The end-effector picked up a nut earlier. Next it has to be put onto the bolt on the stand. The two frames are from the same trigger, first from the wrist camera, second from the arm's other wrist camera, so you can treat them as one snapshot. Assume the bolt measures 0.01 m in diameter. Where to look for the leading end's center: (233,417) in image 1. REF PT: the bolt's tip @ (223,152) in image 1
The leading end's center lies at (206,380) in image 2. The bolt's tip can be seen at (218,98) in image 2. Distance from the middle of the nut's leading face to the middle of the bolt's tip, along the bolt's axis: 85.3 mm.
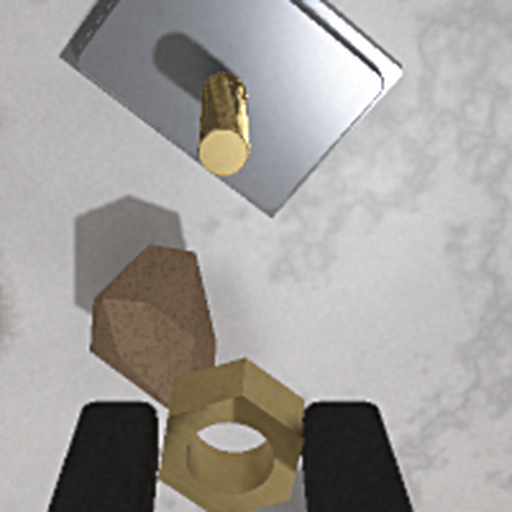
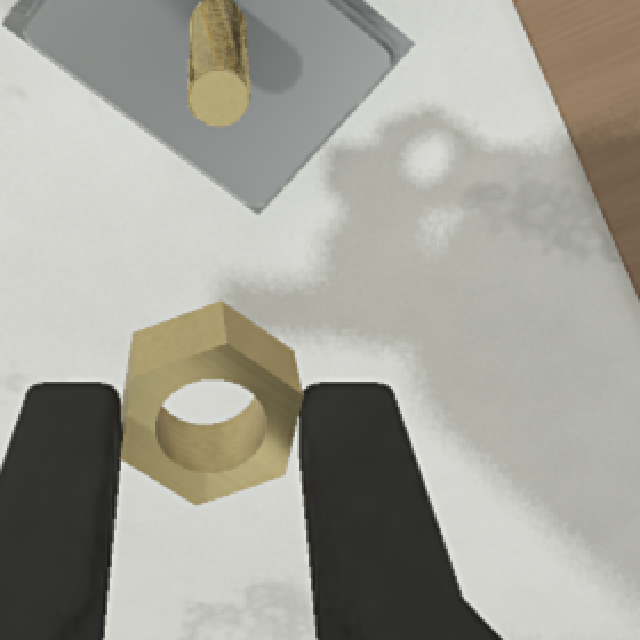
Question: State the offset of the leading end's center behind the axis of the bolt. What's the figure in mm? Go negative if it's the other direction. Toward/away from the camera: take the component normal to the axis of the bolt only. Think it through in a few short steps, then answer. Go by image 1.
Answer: Image 1: leading end at (233,417), bolt at (223,152)
Image 2: leading end at (206,380), bolt at (218,98)
Let g be the gap along the axis, d the offset away from image 1's camera, and s the offset to the right in image 1
s ≈ 1.8 mm
In image 1 it looks 32.3 mm out along the axis: 0.34 g + 0.94 d - 0.01 s = 32.3
In image 2 it looks 27.6 mm out along the axis: 0.36 g - 0.93 d - 0.02 s = 27.6
Solving: g = 85.6 mm, d = 3.4 mm
Final answer: +3.4
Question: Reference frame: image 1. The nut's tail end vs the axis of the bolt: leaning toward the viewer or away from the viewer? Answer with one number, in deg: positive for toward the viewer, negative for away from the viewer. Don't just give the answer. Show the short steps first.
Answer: If it were straight, the nut would be seen about 34° from end-on
It's seen about 35° from end-on
Its tail end leans 35 - 34 = 1° away from the viewer, so its leading end points toward the viewer
Final answer: -1
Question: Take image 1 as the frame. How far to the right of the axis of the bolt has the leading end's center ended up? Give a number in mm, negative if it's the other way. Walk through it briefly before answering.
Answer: Leading end at (233,417), bolt at (223,152)
Gap along the axis ≈ 85.3 mm
Pushed straight on, it lands at (232,169)
Its miss has a component of 9.3 px to the right
Scale that way ≈ 5.24 px/mm
Offset = 9.3 / 5.24 = 1.8 mm
Final answer: +1.8
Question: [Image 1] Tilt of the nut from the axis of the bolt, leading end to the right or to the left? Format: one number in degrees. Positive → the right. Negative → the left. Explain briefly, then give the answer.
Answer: Leading end at (233,417)
10 mm back along its center line: (229,467)
If it were straight, that would be at (233,465)
The difference has a component of 4.8 px to the left
At about 8.59 px/mm, that's 4.8 / 8.59 = 0.6 mm
Its tail end leans asin(0.6 / 10) = 3° that way, so its leading end points to the right
Final answer: +3
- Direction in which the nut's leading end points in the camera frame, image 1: [0.06, -0.53, 0.85]
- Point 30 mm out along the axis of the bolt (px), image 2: (220,178)
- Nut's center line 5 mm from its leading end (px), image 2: (209,407)
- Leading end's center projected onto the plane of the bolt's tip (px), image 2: (207,78)
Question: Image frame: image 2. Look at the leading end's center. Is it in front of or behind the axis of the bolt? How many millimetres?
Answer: In front, 3.3 mm
